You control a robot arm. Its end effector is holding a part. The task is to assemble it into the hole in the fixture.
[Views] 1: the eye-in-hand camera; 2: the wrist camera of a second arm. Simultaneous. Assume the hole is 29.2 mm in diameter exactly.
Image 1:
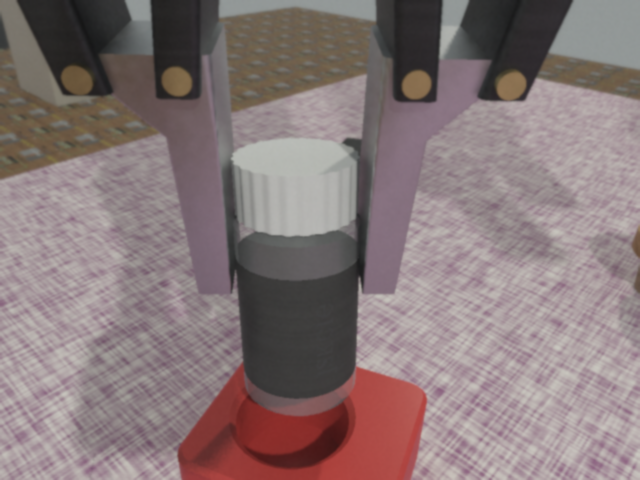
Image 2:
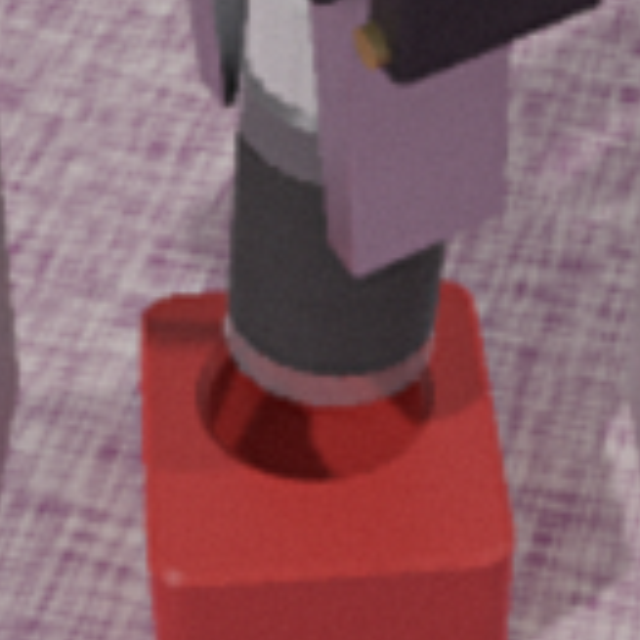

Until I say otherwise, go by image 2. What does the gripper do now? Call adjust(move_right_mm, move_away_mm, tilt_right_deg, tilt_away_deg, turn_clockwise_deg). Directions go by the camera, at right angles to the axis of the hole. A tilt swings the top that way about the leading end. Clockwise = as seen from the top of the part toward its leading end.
adjust(-1.8, 1.2, -4, -4, 0)
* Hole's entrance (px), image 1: [292, 414]
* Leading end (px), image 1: [300, 382]
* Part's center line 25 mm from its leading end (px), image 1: [298, 296]
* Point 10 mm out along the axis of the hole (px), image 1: [292, 386]
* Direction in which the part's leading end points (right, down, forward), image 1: [0.00, 0.90, 0.44]
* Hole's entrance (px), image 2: [315, 391]
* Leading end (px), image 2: [328, 344]
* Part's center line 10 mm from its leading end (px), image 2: [333, 287]
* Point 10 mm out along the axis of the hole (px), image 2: [314, 340]
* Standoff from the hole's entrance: 10.4 mm
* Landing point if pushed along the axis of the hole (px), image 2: [328, 398]
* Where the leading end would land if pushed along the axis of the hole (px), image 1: [300, 410]
